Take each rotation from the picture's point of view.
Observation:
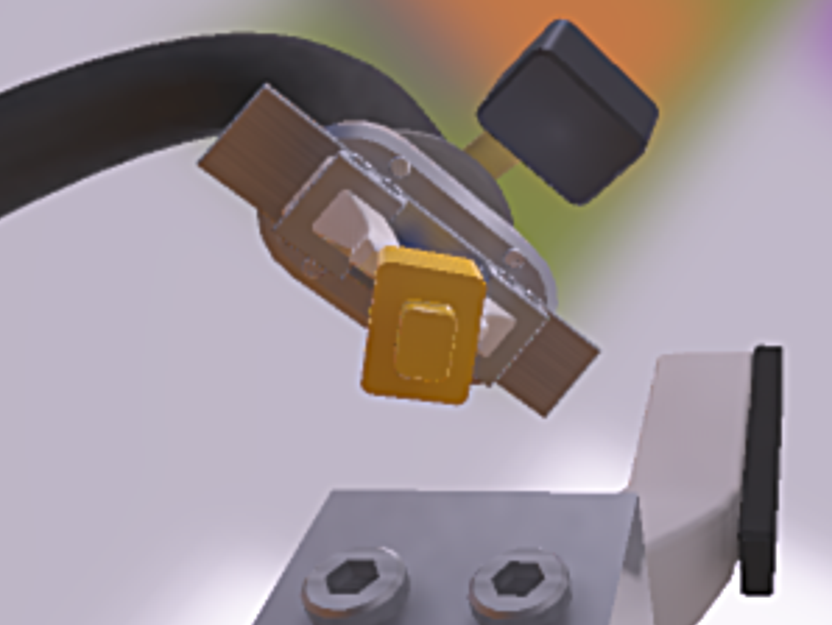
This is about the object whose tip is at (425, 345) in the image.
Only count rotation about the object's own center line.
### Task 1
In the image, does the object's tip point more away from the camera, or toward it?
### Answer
Toward
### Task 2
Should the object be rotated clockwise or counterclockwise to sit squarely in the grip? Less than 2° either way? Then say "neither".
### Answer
Clockwise
